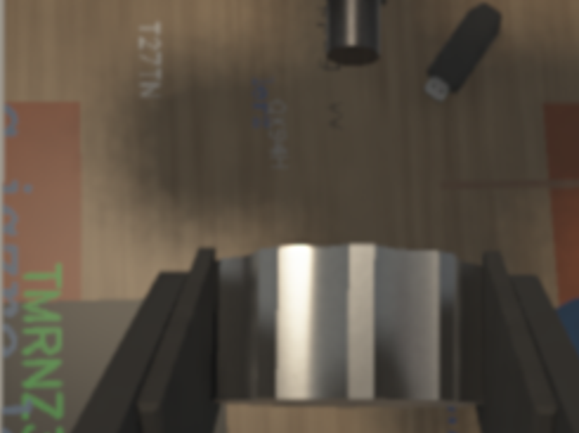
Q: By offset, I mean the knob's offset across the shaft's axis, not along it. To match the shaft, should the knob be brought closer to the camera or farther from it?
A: Farther
